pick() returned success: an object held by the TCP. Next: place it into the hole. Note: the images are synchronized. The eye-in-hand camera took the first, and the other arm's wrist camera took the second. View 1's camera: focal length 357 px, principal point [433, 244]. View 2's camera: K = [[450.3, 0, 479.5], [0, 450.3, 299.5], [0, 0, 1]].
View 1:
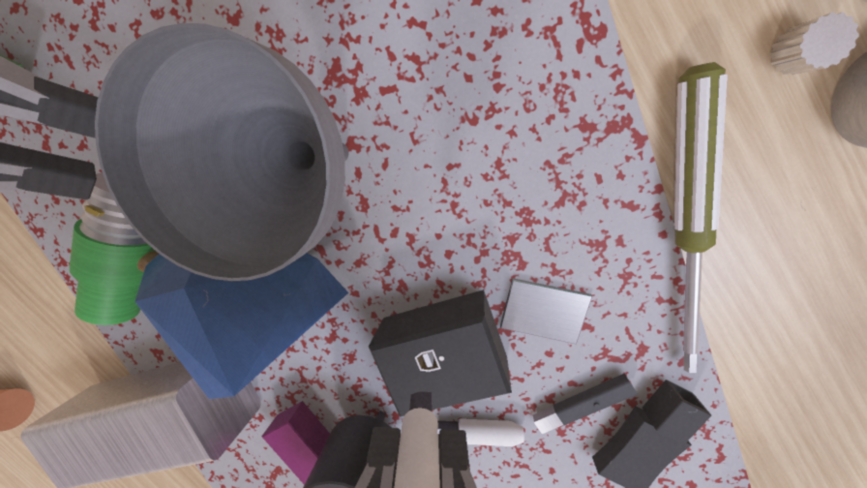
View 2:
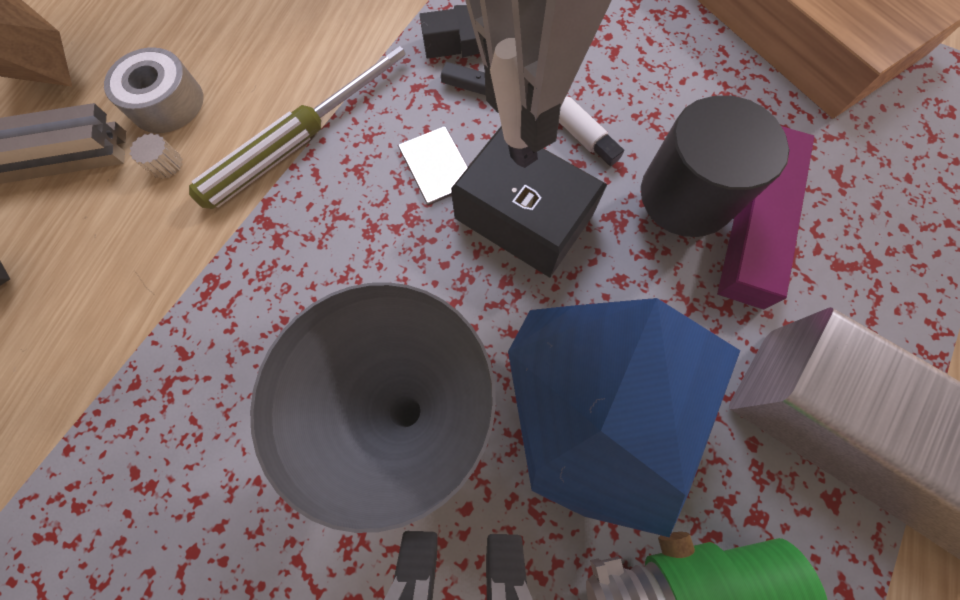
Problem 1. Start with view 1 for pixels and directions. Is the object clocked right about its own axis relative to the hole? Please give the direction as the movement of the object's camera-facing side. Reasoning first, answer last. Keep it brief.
Across its leading end, its midline runs from [410, 401] to [431, 402]
Matched to the hole, that would run from [411, 404] to [430, 398]
So it's rolled about 22° right
Answer: Yes
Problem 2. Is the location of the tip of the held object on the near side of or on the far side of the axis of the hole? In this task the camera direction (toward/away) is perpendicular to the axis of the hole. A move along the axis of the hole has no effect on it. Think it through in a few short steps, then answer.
View 1: leading end at [420, 401], hole at [427, 361]
View 2: leading end at [525, 157], hole at [527, 198]
Let g be the gap along the axis, d the offset away from view 1's camera, and s the offset to the right in view 1
s ≈ 1.1 mm
In view 1 it looks 13.6 mm out along the axis: 0.58 g + 0.82 d = 13.6
In view 2 it looks -3.2 mm across the axis (right is positive): 0.83 d - 0.56 s = -3.2
Solving: g = 27.8 mm, d = -3.1 mm
Answer: Near side
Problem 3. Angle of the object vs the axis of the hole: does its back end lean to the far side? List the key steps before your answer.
If it were straight, the object would be seen about 41° from end-on
It's seen about 33° from end-on
Its back end leans 41 - 33 = 8° to the near side, so its leading end points to the far side
Answer: No
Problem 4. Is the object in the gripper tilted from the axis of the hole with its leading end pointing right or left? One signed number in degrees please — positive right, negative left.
-6
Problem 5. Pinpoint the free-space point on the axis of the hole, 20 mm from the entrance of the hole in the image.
[419, 392]
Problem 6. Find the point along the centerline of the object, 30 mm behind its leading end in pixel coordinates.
[418, 467]
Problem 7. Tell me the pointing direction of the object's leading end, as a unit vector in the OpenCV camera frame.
[-0.01, -0.16, 0.99]
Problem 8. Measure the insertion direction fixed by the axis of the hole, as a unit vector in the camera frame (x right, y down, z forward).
[0.12, -0.28, 0.95]
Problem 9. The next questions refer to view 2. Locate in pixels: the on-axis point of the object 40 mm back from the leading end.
[511, 64]
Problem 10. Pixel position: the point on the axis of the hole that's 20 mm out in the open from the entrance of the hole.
[532, 170]
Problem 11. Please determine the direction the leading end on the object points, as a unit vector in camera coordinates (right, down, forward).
[0.19, 0.34, 0.92]
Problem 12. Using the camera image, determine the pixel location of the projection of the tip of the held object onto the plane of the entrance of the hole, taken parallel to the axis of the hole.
[519, 199]
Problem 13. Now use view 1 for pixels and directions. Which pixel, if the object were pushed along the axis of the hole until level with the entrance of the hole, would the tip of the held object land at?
[431, 356]
